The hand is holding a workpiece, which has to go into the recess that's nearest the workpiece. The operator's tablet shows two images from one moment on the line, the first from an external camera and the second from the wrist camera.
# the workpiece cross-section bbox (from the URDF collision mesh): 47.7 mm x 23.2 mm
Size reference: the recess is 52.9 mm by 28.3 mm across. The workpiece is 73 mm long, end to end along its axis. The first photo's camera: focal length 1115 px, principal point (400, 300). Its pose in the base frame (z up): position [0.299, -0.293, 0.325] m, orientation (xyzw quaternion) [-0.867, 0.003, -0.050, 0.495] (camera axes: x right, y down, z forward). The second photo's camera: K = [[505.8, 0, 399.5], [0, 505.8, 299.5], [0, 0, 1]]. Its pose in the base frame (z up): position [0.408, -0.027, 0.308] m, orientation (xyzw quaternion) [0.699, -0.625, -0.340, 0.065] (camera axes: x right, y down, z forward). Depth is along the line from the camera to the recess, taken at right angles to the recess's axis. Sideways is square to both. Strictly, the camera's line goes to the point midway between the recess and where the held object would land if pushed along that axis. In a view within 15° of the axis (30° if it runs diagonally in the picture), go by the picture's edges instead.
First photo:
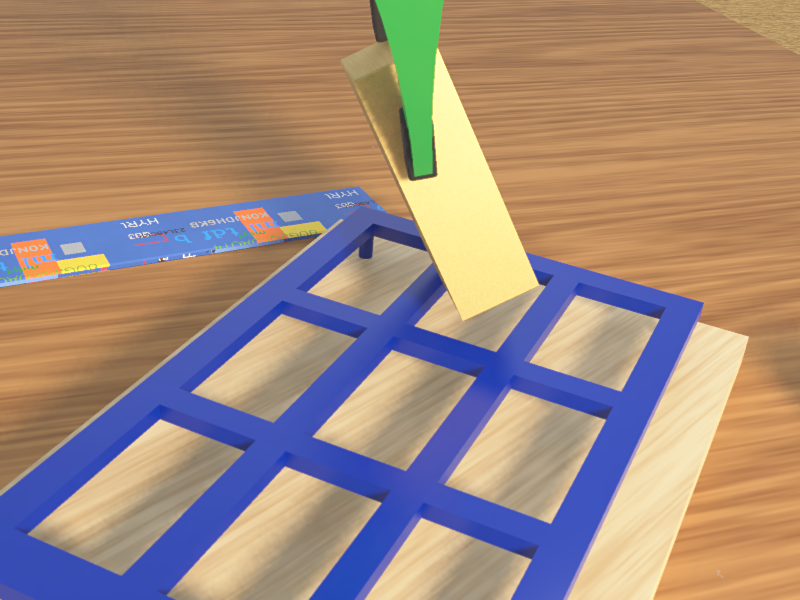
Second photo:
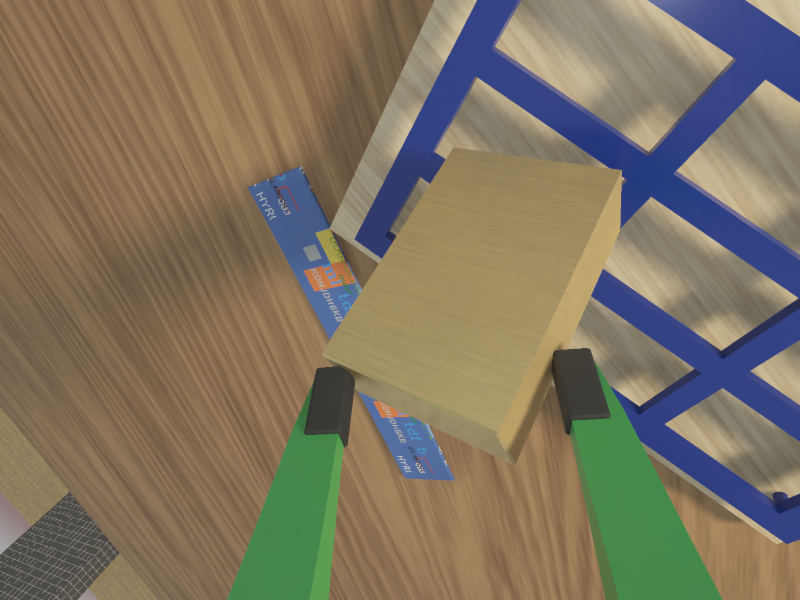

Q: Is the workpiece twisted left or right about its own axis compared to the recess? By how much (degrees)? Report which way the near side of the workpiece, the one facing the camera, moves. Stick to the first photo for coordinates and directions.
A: right, 34°

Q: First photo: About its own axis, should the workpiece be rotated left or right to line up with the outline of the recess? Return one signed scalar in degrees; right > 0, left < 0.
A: -34

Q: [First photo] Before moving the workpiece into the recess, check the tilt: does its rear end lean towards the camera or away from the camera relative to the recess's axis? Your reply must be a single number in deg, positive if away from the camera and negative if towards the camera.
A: 5

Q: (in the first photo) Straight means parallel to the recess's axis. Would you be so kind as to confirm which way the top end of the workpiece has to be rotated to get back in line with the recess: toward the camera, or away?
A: Toward

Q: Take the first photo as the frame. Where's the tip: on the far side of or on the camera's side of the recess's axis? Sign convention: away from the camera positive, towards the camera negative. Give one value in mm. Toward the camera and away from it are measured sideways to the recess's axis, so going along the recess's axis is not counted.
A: -6.4

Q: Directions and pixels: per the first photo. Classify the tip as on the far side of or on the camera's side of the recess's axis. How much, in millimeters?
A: camera's side, 6.4 mm

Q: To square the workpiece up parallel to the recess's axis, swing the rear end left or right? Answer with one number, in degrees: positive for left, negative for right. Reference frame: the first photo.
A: -30

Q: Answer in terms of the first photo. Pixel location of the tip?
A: (484, 279)

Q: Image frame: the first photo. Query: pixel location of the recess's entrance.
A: (483, 298)

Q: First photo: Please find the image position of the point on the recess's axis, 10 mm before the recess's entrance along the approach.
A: (487, 269)

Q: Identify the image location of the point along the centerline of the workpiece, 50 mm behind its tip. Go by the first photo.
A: (417, 127)

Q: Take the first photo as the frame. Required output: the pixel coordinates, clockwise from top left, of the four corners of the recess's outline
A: (472, 251), (554, 275), (496, 351), (405, 323)

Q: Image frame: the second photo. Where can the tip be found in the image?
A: (535, 186)

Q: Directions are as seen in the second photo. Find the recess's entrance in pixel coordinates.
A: (522, 167)

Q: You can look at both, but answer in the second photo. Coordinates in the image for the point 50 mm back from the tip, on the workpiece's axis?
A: (458, 329)

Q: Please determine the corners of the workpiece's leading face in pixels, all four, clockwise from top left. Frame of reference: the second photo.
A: (456, 147), (620, 169), (618, 227), (472, 199)

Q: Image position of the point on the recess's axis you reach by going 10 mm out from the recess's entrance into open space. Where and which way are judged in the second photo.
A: (515, 178)

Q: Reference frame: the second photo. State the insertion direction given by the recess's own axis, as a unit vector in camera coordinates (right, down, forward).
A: [0.39, -0.52, 0.76]

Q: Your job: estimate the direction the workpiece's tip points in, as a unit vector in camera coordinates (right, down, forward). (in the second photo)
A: [0.49, -0.80, 0.34]

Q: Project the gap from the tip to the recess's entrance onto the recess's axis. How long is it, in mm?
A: 10.2 mm

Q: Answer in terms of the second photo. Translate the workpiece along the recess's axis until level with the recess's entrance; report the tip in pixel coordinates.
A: (542, 175)

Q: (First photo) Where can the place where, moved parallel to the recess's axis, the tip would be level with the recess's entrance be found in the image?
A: (480, 308)

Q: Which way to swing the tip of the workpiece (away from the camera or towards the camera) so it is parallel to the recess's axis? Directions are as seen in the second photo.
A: away

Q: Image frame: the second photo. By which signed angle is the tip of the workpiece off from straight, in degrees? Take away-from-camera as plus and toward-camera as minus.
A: -30°
